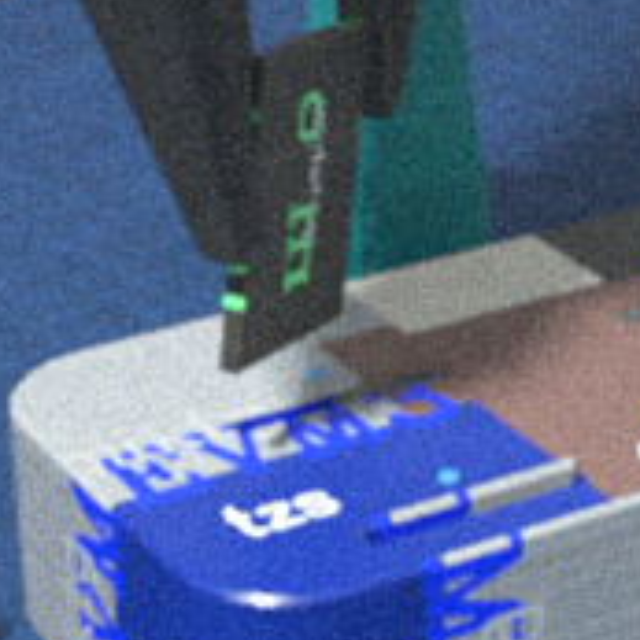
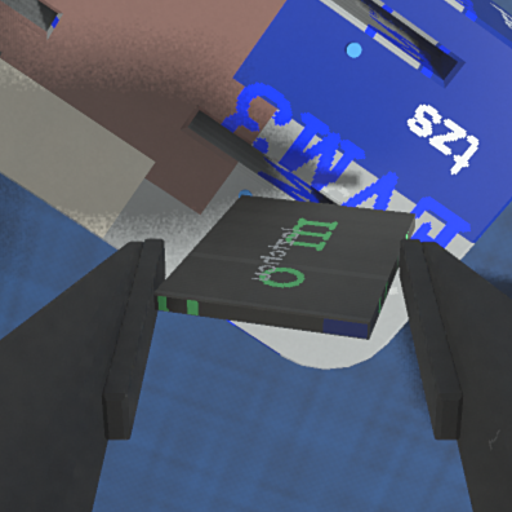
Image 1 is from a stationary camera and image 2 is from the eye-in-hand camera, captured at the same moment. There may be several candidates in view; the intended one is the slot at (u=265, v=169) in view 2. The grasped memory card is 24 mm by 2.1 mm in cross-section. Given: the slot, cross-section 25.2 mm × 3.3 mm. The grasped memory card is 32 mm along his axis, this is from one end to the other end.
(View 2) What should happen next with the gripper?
Swing the grasped memory card's rear end 10.0° right, pivoting on its leading end. Roll it 34.4° clockwise, as seen from its rear end. Move the grasped memory card 0.97 cm left. Then slide it straight in.
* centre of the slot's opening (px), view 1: (340, 394)
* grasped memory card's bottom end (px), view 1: (282, 343)
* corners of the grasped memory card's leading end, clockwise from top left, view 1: (218, 371), (324, 313), (342, 317), (237, 376)
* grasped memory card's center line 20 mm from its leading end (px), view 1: (299, 153)
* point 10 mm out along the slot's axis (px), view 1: (338, 309)
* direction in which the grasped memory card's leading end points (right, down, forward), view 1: [-0.10, 0.94, 0.32]
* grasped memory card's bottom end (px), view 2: (326, 210)
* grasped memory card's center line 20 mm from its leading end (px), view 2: (287, 270)
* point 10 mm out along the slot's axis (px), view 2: (256, 196)
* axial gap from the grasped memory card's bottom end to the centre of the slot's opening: 0.99 cm
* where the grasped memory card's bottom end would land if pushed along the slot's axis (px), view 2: (331, 182)
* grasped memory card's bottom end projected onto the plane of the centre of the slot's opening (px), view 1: (285, 430)

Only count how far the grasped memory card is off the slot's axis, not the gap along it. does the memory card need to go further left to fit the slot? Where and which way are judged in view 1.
no

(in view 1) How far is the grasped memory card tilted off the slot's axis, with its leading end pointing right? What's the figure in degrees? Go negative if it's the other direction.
-6.3

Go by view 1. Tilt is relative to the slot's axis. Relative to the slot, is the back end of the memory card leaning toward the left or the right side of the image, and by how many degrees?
Toward the right side, 6.3 degrees
